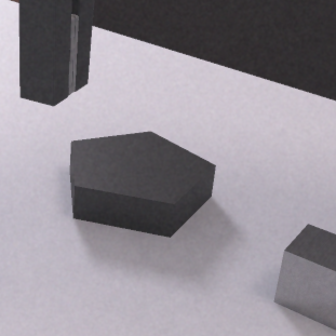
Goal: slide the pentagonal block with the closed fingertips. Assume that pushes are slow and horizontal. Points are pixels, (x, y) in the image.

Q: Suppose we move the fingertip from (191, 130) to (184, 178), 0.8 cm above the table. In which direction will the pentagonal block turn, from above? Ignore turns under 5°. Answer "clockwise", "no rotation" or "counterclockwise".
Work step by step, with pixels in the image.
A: In the image, it goes mostly down.
The center of mass is at (135, 179).
The push's line passes right of the center of mass.
Pushing down, right of the center of mass, turns it clockwise.
Answer: clockwise
